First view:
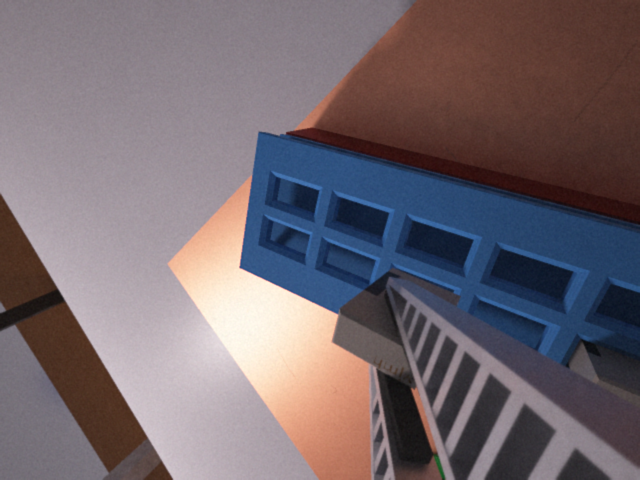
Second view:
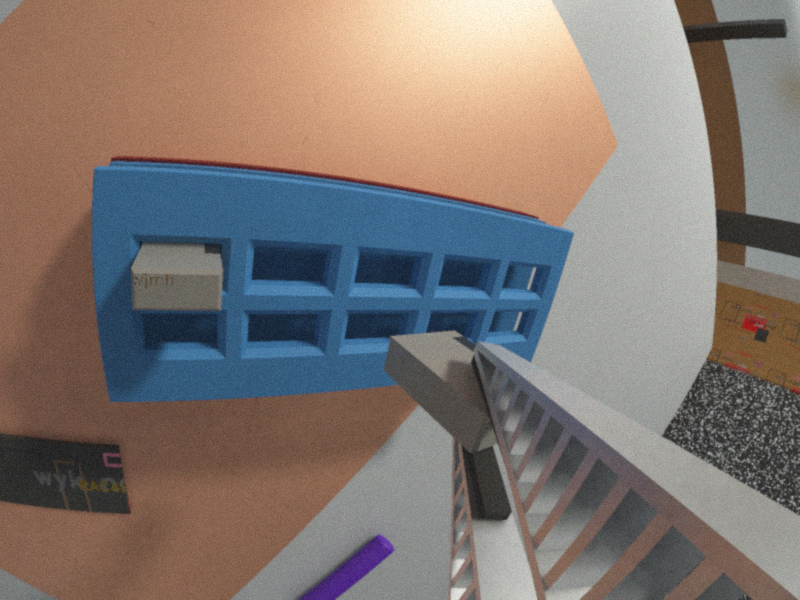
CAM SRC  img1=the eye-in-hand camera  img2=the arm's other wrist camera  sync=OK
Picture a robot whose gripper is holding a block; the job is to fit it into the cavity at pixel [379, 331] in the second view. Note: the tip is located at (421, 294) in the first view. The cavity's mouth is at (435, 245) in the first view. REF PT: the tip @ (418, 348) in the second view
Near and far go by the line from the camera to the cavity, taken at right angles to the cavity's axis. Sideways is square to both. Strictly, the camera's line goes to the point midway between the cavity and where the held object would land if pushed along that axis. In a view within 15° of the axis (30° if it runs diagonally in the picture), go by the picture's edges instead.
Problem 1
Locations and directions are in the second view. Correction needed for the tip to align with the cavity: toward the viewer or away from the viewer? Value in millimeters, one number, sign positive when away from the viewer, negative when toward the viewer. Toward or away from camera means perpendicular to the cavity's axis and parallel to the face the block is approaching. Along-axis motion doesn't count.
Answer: 7.1
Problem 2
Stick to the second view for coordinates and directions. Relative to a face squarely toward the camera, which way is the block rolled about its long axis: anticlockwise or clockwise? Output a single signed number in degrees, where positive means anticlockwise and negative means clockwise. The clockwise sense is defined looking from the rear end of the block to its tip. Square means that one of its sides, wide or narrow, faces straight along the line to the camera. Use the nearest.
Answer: 34.5
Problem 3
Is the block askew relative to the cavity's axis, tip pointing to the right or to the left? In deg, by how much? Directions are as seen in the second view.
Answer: Left, 3.9 degrees
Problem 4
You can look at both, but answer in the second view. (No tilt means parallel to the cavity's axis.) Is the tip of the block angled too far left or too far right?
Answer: Too far left
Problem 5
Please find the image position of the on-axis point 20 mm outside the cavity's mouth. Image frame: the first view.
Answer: (422, 260)
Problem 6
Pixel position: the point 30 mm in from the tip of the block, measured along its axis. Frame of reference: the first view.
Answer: (376, 346)
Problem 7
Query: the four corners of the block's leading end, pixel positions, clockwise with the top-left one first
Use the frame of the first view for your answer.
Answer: (395, 270), (457, 296), (448, 319), (388, 292)
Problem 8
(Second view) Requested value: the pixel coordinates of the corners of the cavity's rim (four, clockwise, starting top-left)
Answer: (351, 316), (412, 315), (405, 345), (345, 348)
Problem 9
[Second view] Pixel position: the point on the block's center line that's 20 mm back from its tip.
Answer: (475, 393)
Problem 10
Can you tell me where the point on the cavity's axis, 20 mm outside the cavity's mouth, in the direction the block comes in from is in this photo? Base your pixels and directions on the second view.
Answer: (413, 367)
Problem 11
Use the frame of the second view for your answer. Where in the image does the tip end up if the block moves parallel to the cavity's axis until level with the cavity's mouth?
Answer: (376, 307)
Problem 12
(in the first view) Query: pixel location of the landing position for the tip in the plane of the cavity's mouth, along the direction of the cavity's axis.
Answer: (436, 269)
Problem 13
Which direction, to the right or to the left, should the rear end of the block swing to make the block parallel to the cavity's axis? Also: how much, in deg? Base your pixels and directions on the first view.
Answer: Right, 4.4 degrees
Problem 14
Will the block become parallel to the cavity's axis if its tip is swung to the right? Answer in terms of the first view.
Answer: No
